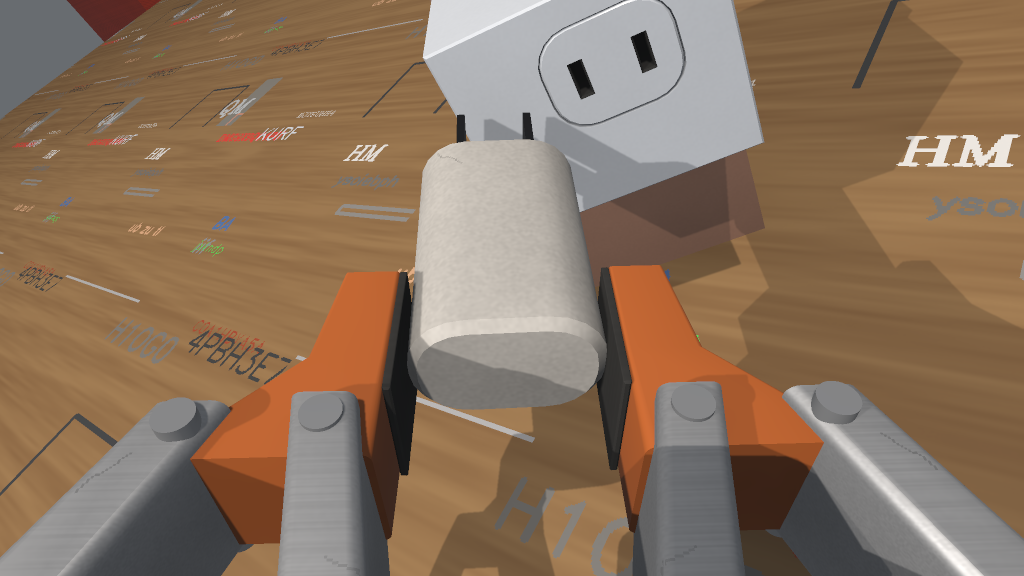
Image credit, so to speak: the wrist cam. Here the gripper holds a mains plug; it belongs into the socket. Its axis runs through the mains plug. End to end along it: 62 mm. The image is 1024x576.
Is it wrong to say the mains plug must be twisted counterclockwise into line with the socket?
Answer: No

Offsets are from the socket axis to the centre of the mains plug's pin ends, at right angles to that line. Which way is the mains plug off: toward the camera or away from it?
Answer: Away from the camera, 6 mm.

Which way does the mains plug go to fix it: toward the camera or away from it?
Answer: Toward the camera, 6 mm.

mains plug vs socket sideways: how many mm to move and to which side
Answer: 25 mm, right

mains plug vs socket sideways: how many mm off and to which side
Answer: 25 mm, left

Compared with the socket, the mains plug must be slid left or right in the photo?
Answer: Right

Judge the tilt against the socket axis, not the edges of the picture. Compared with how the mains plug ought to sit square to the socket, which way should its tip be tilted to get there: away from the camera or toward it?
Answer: Away from the camera

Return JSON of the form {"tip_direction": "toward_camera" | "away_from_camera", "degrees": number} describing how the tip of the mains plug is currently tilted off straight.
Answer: {"tip_direction": "toward_camera", "degrees": 2}
